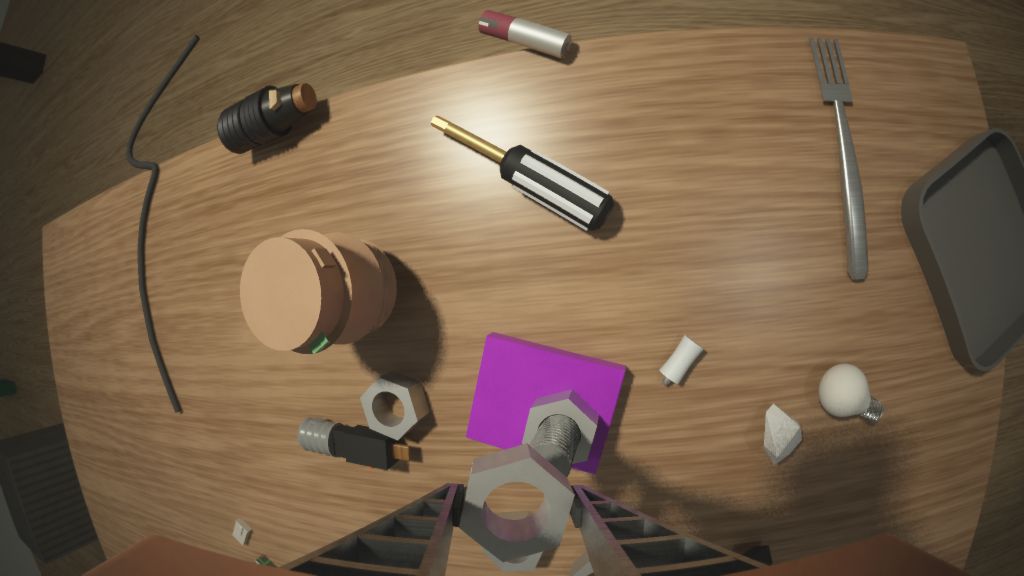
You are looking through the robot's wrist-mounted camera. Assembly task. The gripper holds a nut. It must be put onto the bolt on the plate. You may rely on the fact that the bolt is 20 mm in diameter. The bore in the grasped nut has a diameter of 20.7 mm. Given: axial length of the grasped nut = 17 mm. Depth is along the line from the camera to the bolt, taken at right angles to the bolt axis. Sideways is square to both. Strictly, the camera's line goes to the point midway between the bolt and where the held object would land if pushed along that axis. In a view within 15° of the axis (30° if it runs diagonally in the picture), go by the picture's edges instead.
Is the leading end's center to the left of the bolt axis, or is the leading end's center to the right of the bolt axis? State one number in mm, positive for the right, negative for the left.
-6.4

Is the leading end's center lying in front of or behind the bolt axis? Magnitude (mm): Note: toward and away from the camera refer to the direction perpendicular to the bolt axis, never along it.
0.4 mm in front

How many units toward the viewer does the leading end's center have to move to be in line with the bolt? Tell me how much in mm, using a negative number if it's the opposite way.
-0.4

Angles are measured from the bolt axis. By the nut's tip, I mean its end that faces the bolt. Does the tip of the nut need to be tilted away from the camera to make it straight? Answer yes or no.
no

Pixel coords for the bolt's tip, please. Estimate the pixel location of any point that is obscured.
(546, 465)

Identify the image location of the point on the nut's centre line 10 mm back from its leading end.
(515, 503)

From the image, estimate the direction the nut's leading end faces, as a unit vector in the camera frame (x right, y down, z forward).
[-0.04, 0.07, 1.00]

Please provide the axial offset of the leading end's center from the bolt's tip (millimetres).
31.0

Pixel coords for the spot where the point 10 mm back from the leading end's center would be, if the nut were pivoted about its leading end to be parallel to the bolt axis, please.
(507, 506)
